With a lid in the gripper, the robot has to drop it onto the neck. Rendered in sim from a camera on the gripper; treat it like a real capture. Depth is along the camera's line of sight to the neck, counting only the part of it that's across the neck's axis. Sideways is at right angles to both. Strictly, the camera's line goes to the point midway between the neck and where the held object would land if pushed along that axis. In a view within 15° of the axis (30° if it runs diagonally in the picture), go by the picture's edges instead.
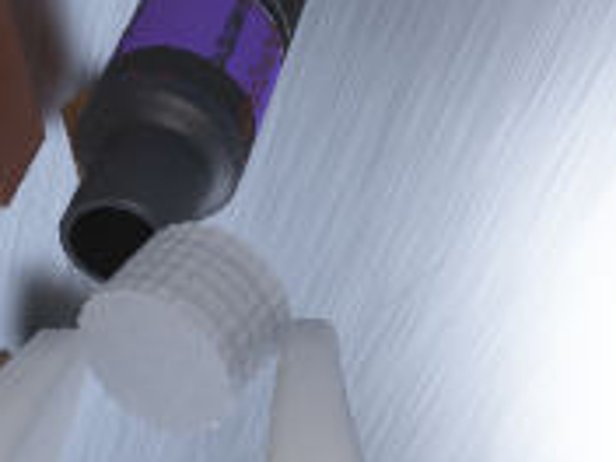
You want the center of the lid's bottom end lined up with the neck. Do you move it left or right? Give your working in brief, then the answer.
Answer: Leading end at (217, 294), neck at (117, 246)
Gap along the axis ≈ 8.1 mm
Pushed straight on, it lands at (231, 253)
Its miss has a component of 108.4 px right
Scale that way ≈ 7.68 px/mm
Offset = 108.4 / 7.68 = 14.1 mm
So: Left
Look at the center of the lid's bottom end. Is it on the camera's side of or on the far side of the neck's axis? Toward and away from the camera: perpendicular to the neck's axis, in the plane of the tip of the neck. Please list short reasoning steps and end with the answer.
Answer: Leading end at (217, 294), neck at (117, 246)
Gap along the axis ≈ 8.1 mm
Pushed straight on, it lands at (231, 253)
Its miss has a component of 36.0 px towards the camera
Scale that way ≈ 5.46 px/mm
Offset = 36.0 / 5.46 = 6.6 mm
So: Camera's side
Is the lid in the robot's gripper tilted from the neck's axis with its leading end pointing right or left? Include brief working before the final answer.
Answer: Leading end at (217, 294)
10 mm back along its center line: (175, 339)
If it were straight, that would be at (197, 349)
The difference has a component of 24.0 px left
At about 8.27 px/mm, that's 24.0 / 8.27 = 2.9 mm
Its back end leans asin(2.9 / 10) = 17° that way, so its leading end points right
So: Right
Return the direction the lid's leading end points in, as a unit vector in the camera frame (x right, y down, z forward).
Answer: [0.42, -0.57, 0.71]
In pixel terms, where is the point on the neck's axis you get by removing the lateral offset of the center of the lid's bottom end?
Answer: (99, 287)
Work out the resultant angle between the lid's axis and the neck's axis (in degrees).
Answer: 17
